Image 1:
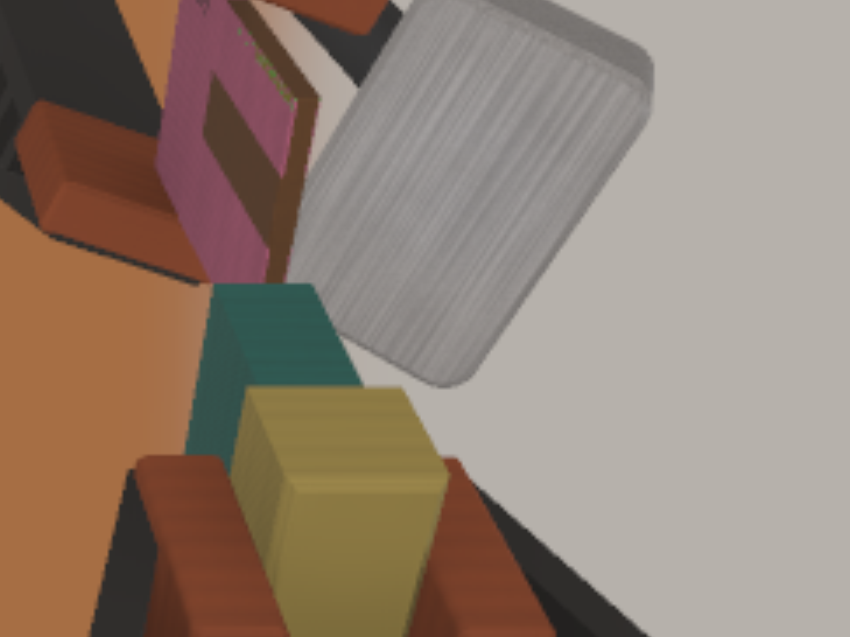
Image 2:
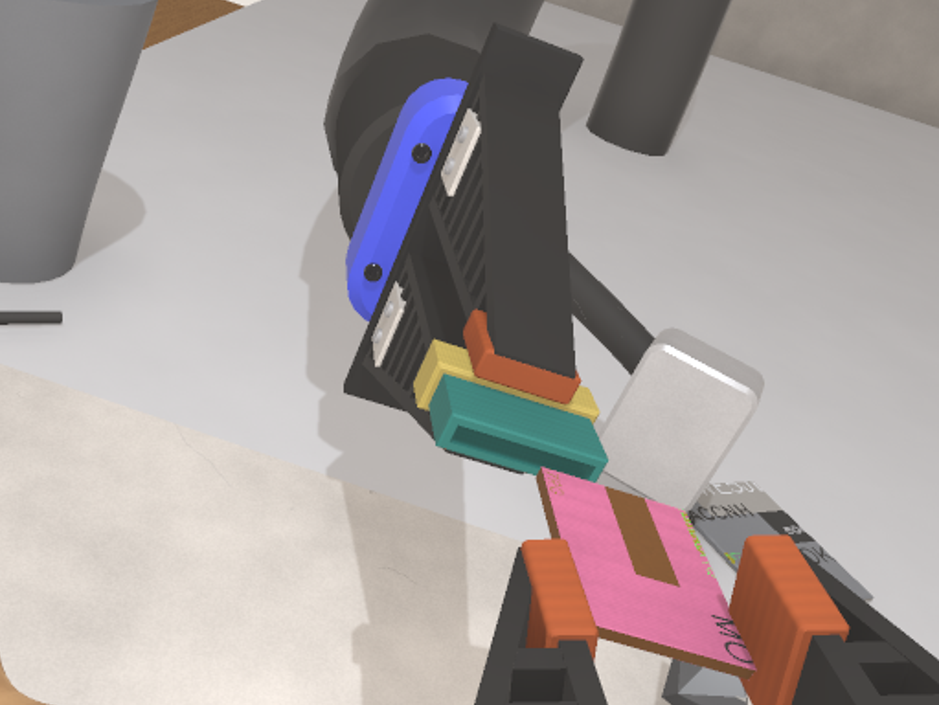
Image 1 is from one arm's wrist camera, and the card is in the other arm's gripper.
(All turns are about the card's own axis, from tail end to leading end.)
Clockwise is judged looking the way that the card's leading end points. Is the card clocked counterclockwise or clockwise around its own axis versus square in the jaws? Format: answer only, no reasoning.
clockwise
